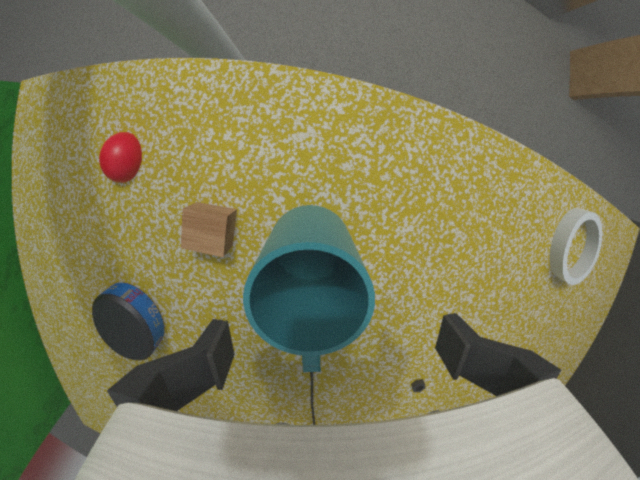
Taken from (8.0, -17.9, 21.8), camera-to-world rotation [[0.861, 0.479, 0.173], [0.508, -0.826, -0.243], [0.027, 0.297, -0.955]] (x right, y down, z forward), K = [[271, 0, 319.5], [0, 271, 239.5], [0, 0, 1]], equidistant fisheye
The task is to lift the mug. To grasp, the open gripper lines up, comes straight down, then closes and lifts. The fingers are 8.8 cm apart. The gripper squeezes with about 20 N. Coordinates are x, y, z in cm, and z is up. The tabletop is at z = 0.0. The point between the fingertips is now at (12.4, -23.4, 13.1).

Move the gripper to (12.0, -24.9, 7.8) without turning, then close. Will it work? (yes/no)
yes

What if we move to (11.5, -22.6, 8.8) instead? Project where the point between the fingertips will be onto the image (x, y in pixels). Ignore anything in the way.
(326, 272)

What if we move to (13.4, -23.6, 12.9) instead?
(355, 350)

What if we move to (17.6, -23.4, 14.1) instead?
(434, 389)

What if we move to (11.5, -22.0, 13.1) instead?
(337, 306)

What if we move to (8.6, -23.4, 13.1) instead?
(253, 299)

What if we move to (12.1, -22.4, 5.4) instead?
(332, 252)

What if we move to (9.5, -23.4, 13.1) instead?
(273, 309)

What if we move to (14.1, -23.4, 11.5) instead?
(367, 332)
